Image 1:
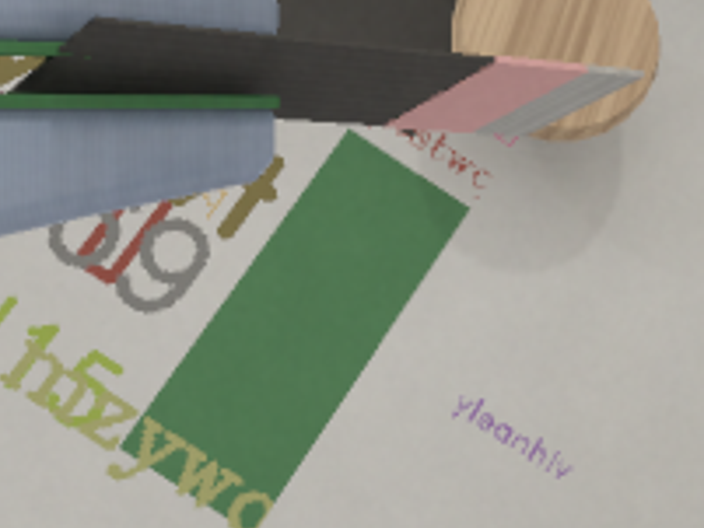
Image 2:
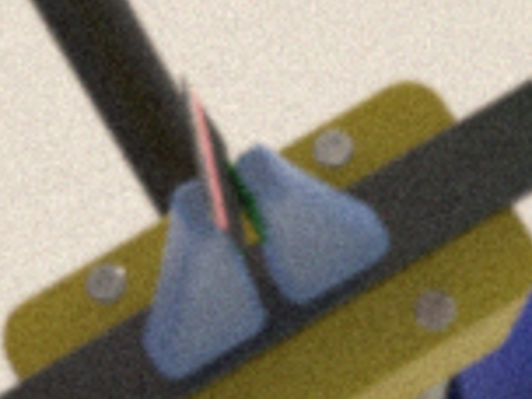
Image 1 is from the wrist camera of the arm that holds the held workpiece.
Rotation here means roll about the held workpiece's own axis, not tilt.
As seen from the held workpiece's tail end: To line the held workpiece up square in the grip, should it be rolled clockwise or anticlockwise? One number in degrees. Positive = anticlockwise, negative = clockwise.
-19
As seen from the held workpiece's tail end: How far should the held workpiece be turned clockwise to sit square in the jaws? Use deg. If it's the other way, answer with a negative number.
19
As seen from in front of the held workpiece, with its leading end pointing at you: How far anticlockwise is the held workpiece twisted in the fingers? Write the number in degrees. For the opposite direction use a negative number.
-19
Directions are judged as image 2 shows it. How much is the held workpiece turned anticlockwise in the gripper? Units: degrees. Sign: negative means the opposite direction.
-19
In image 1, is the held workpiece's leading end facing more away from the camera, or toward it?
away
